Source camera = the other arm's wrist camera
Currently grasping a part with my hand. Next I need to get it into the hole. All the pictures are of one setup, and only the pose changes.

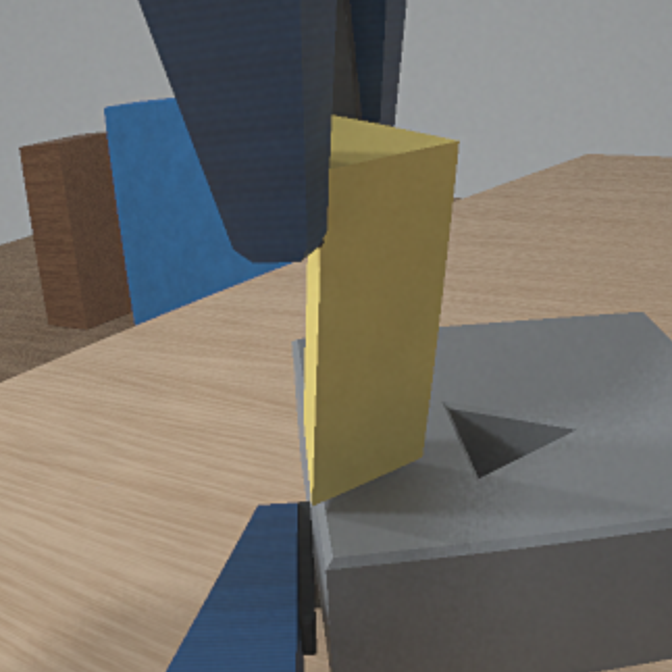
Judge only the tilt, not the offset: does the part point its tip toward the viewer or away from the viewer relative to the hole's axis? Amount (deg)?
away, 8.3°
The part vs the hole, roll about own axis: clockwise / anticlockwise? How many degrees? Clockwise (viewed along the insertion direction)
clockwise, 1.0°
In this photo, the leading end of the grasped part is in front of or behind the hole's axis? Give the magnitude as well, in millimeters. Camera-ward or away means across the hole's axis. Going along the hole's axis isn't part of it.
in front, 7 mm
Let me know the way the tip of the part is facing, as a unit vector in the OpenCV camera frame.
[-0.02, 0.79, 0.61]

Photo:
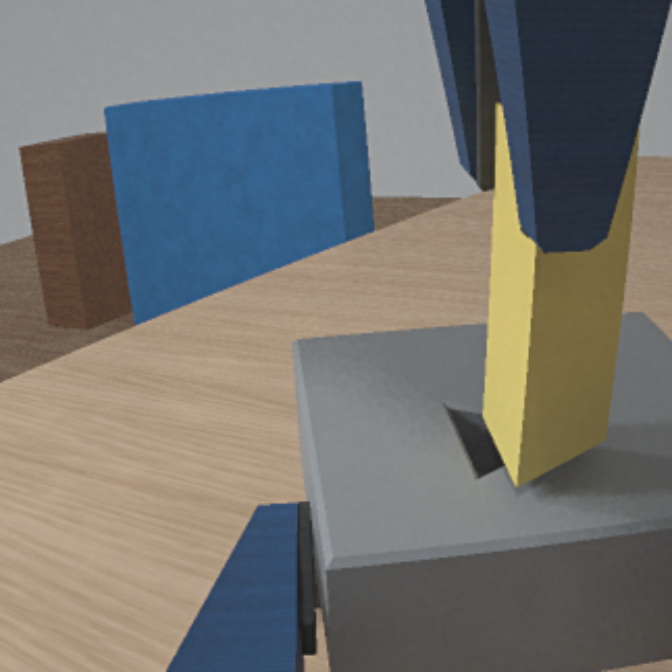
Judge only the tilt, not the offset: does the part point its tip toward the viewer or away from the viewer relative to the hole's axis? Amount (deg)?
away, 1.3°
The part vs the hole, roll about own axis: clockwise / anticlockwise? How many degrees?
anticlockwise, 0.1°
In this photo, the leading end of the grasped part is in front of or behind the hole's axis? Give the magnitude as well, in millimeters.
in front, 4 mm
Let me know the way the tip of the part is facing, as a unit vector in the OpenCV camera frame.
[0.04, 0.86, 0.50]

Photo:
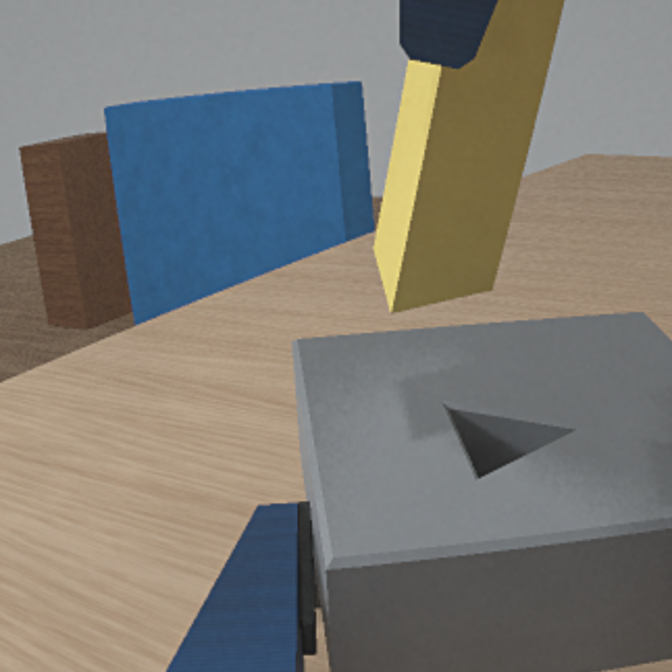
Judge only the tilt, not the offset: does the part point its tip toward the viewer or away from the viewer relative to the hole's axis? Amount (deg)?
away, 6.2°
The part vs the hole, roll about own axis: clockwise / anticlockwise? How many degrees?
clockwise, 0.5°
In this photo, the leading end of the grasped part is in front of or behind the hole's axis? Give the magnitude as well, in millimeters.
behind, 1 mm
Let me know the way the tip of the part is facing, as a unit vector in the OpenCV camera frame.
[-0.13, 0.80, 0.59]
